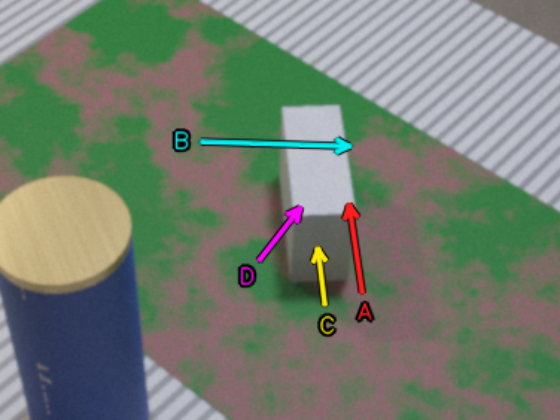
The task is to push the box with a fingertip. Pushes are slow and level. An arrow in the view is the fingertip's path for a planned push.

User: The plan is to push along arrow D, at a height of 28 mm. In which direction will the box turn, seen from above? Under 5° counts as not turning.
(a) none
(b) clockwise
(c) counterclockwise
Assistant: c
